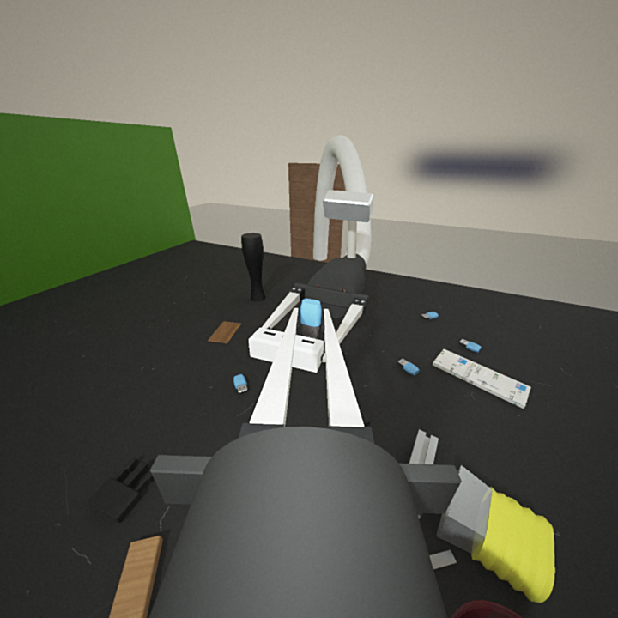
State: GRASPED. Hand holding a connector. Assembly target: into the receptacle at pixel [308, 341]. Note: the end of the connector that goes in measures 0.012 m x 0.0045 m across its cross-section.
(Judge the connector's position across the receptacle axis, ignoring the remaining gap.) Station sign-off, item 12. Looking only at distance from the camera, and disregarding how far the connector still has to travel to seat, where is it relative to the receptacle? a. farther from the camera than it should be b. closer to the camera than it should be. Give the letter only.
b
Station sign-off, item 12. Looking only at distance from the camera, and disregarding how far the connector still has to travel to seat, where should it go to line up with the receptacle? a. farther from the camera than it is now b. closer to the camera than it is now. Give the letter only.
a
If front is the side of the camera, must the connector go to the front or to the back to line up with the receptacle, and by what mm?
To the back, 21.0 mm.
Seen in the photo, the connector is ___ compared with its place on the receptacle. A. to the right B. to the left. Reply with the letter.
A
